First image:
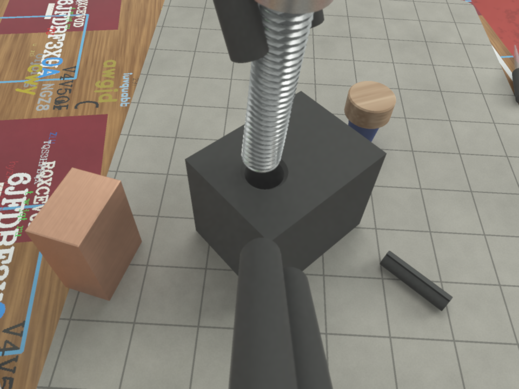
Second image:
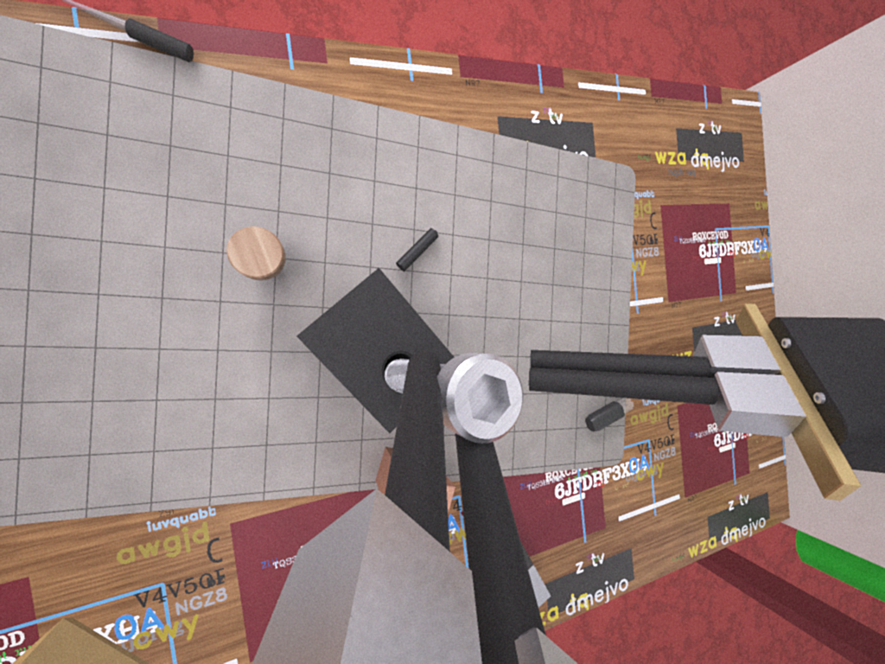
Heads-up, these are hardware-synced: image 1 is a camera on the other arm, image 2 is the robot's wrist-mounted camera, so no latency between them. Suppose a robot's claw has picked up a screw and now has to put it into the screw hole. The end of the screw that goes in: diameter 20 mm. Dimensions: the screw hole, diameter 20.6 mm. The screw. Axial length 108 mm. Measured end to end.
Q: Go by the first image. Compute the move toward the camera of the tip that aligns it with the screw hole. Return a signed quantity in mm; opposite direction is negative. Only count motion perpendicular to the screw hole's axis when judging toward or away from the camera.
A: 2.1
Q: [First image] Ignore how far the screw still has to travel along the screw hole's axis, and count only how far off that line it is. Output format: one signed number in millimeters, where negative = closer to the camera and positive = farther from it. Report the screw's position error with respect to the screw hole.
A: 2.1
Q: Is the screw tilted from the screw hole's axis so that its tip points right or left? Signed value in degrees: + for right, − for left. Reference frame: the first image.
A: -4.0
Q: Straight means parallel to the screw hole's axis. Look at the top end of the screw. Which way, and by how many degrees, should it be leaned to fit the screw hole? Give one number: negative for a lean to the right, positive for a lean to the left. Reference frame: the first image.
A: +4.0°
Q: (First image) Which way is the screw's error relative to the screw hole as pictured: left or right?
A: Left
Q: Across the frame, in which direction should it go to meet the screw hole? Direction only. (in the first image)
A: right
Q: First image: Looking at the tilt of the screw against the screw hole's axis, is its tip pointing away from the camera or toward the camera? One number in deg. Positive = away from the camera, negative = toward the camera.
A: 4.3
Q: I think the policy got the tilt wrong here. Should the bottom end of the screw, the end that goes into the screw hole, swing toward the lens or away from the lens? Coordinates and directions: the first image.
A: toward
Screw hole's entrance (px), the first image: (264, 171)
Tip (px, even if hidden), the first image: (260, 157)
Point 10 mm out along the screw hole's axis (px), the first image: (265, 158)
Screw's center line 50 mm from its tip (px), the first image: (273, 84)
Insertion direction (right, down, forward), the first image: [-0.04, 0.61, 0.79]
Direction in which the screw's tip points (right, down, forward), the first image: [-0.10, 0.54, 0.83]
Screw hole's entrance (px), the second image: (400, 369)
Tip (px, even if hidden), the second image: (399, 374)
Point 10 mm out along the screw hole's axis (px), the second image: (403, 371)
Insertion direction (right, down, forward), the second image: [-0.31, -0.01, 0.95]
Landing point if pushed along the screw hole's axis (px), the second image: (397, 372)
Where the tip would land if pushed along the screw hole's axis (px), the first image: (260, 167)
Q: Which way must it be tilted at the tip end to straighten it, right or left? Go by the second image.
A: right
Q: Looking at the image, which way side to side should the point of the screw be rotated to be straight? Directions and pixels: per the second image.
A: Right
